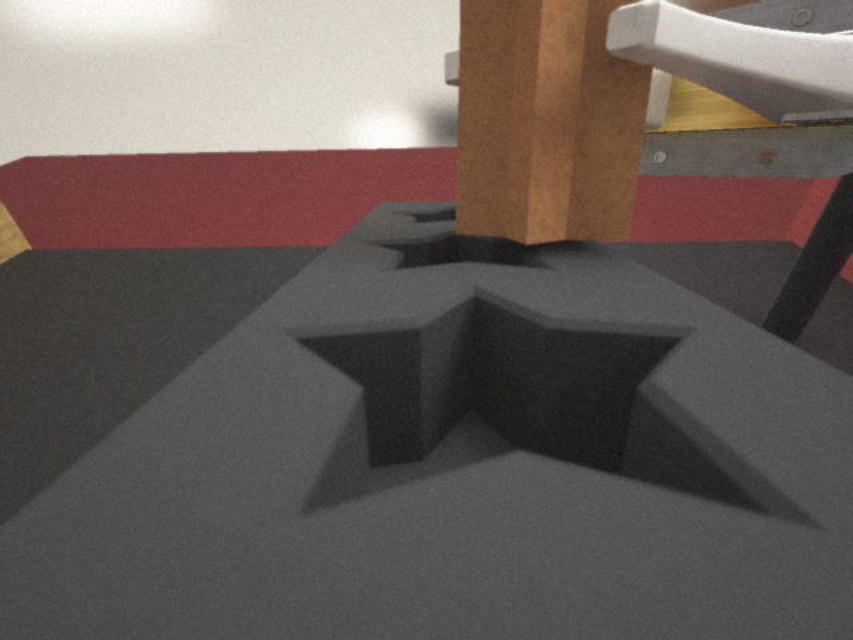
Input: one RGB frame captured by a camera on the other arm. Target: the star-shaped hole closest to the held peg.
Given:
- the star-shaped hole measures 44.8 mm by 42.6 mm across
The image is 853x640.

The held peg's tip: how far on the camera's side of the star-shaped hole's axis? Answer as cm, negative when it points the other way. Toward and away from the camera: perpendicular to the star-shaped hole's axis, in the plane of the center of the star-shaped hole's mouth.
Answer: -0.62
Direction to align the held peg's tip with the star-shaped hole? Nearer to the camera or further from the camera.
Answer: Nearer
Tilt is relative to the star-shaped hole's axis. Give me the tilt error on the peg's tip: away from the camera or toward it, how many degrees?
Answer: Toward the camera, 4°
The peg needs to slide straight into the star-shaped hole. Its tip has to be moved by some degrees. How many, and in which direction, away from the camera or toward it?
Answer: 4 degrees, away from the camera.
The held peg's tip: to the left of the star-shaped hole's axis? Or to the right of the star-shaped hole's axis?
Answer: Right
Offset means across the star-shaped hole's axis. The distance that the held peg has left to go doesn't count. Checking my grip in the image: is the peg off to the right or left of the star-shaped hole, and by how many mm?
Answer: Right, 16.7 mm
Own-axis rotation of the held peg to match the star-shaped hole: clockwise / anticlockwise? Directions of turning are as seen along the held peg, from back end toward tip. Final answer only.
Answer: Clockwise
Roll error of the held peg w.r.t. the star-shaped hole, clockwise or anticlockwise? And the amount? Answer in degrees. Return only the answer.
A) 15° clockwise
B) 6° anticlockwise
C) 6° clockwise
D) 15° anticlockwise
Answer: D
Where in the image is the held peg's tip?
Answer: (540, 234)
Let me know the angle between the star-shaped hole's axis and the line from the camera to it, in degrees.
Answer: 79
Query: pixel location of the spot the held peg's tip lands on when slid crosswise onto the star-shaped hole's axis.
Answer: (462, 237)
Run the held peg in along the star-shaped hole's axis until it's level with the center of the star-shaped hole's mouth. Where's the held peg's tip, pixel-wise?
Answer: (539, 243)
